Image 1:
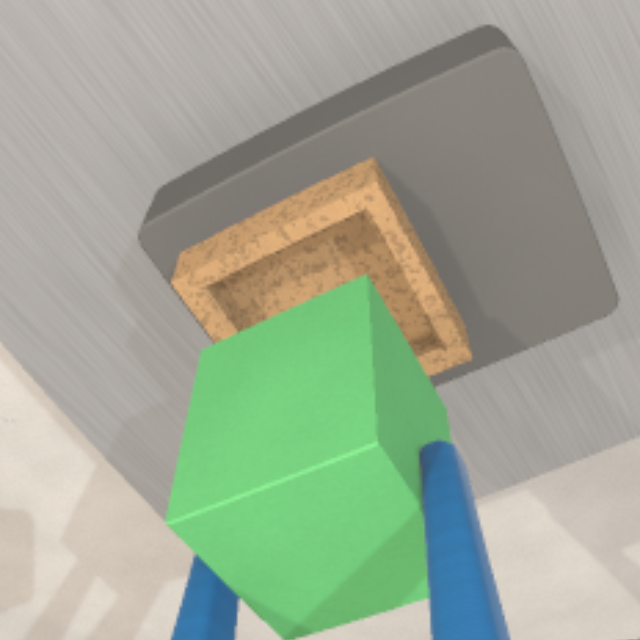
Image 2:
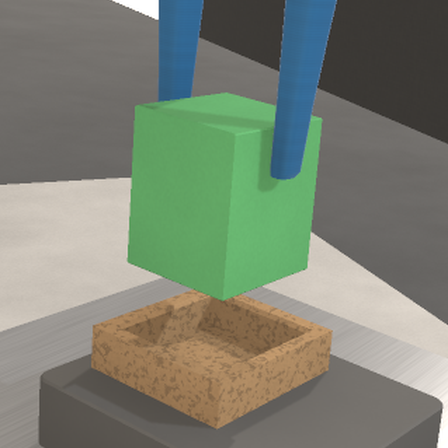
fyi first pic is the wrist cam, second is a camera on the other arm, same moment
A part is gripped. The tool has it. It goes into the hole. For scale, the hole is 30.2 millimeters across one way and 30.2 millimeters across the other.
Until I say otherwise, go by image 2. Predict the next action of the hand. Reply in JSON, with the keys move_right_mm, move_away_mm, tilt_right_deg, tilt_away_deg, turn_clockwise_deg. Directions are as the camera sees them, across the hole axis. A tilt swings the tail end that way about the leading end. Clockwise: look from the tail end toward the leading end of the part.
{"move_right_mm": 0.4, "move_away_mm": 0.4, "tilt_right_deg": 0, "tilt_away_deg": 0, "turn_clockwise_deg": 0}
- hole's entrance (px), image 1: [326, 321]
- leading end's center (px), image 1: [327, 378]
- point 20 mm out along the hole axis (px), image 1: [325, 393]
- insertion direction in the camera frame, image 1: [-0.01, -0.61, 0.79]
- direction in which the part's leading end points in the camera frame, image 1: [-0.01, -0.61, 0.79]
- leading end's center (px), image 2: [218, 266]
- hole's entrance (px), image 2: [215, 327]
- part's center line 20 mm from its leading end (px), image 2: [225, 183]
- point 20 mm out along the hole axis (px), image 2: [222, 247]
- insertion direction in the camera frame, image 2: [-0.12, 0.96, 0.27]
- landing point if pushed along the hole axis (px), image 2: [214, 328]
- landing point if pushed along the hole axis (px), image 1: [327, 323]

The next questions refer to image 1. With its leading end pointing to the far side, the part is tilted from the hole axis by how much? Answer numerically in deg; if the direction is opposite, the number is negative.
0
